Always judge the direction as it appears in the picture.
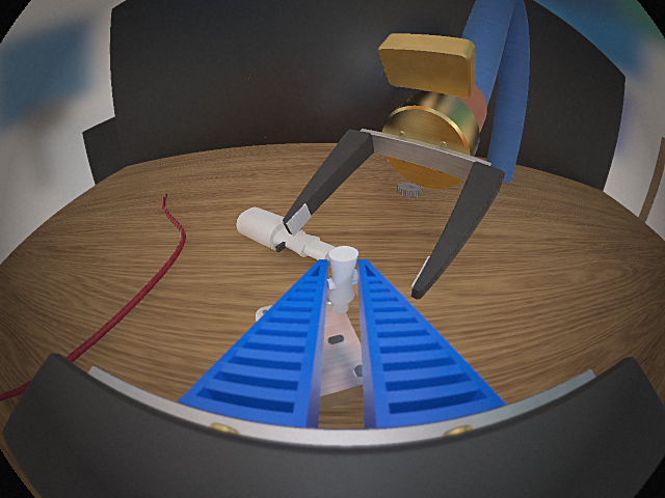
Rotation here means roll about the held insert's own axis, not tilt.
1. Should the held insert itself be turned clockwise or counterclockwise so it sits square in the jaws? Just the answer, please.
clockwise
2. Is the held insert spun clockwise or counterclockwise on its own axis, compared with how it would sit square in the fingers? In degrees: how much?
counterclockwise, 19.4°
